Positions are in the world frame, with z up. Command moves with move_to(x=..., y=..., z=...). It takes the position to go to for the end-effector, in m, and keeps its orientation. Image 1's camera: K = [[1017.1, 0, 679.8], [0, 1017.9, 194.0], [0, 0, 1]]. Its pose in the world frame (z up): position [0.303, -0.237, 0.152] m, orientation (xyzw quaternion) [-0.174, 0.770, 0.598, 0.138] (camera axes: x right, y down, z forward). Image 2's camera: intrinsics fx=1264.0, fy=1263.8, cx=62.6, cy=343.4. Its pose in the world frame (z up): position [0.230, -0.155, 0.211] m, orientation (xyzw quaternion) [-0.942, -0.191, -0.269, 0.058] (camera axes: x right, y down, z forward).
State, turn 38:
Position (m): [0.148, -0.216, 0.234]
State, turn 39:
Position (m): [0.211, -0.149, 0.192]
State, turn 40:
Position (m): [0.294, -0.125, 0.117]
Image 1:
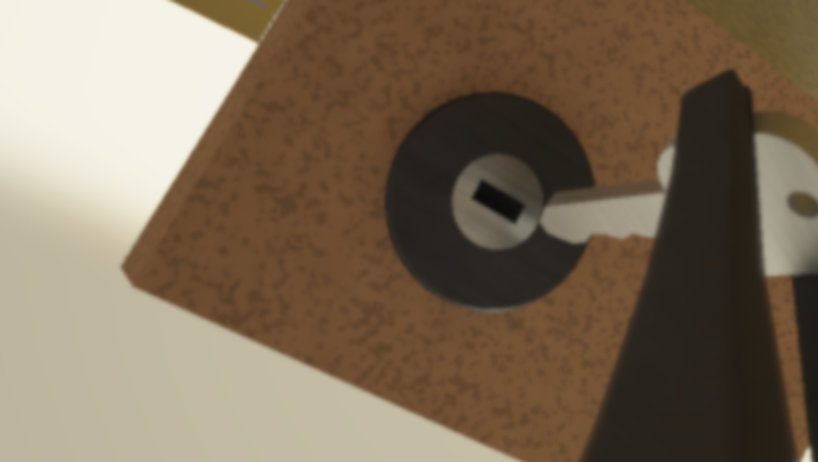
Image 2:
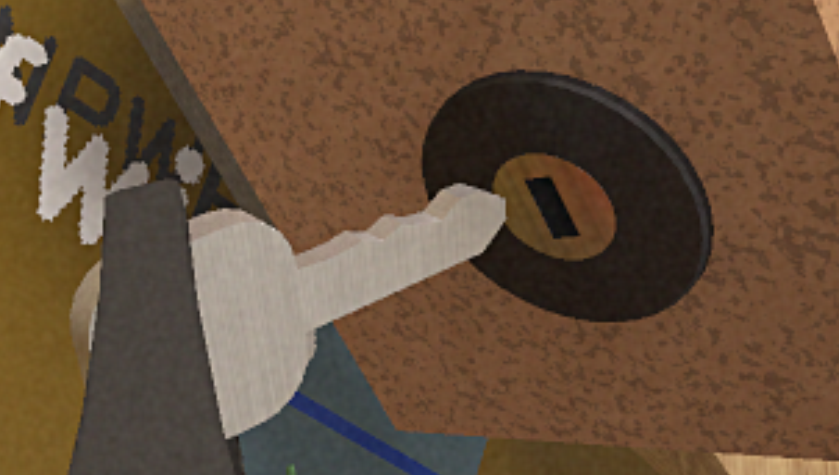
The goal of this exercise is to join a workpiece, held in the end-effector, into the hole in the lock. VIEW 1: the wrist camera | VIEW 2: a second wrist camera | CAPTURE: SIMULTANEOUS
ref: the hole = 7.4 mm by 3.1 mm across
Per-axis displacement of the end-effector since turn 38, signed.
[0.146, 0.091, -0.117]
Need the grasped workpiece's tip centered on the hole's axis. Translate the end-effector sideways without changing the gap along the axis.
move_to(x=0.299, y=-0.127, z=0.117)
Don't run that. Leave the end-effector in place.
move_to(x=0.294, y=-0.125, z=0.117)
